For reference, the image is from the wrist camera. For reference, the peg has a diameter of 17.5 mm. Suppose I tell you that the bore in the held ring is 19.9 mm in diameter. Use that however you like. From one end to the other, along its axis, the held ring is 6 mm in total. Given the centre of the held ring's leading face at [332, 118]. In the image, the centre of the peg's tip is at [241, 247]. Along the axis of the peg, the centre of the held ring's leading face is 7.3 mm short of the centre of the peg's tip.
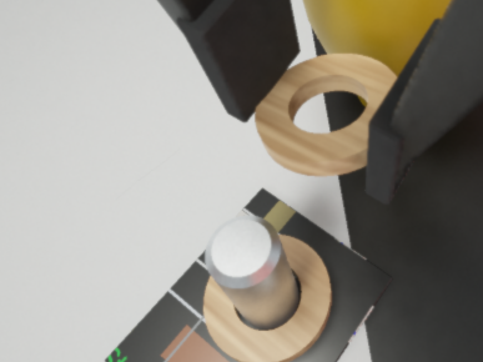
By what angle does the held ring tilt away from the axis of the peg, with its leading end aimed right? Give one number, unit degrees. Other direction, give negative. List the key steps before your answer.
Leading end at [332, 118]
10 mm back along its center line: [324, 89]
If it were straight, that would be at [330, 93]
The difference has a component of 4.0 px left
At about 4.19 px/mm, that's 4.0 / 4.19 = 1.0 mm
Its back end leans asin(1.0 / 10) = 6° that way, so its leading end points right
Answer: 6

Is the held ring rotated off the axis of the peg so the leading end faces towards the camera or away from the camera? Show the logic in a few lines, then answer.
Leading end at [332, 118]
10 mm back along its center line: [324, 89]
If it were straight, that would be at [330, 93]
The difference has a component of 5.7 px away from the camera
At about 3.35 px/mm, that's 5.7 / 3.35 = 1.7 mm
Its back end leans asin(1.7 / 10) = 10° that way, so its leading end points towards the camera
Answer: towards

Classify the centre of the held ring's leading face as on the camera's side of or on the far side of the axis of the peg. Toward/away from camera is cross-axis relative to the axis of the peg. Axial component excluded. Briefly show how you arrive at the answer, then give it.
Leading end at [332, 118], peg at [241, 247]
Gap along the axis ≈ 7.3 mm
Pushed straight on, it lands at [333, 133]
Its miss has a component of 84.0 px away from the camera
Scale that way ≈ 3.58 px/mm
Offset = 84.0 / 3.58 = 23.5 mm
Answer: far side

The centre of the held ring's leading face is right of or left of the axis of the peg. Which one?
right
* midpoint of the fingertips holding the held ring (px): [331, 116]
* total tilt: 11 deg
